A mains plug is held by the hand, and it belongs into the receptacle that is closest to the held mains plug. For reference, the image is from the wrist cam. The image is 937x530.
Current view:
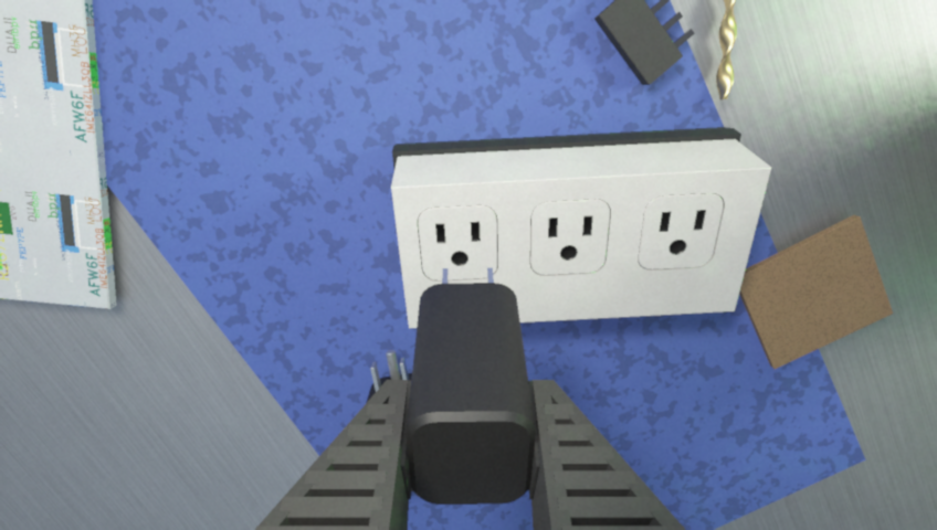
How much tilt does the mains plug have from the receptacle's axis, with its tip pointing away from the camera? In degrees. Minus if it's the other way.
-1
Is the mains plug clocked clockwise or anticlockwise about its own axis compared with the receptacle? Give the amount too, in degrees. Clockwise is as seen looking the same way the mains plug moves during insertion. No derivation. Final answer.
2° clockwise
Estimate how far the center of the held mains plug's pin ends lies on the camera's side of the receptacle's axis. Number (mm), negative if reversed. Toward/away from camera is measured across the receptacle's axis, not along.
10
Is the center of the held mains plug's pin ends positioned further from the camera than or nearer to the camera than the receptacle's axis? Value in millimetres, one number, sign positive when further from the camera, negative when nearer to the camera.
-10
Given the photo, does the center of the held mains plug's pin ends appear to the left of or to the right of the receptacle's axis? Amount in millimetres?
2 mm right
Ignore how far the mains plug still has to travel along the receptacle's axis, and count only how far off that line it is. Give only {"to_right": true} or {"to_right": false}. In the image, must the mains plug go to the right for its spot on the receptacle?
{"to_right": false}
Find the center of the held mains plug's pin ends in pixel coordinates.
[467, 290]
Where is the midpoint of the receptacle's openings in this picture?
[458, 244]
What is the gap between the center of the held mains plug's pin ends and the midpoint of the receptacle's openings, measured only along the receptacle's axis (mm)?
45
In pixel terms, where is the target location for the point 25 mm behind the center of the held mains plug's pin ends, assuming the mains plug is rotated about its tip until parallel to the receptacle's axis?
[470, 345]
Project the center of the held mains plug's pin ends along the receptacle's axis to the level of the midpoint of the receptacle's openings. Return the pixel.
[464, 221]
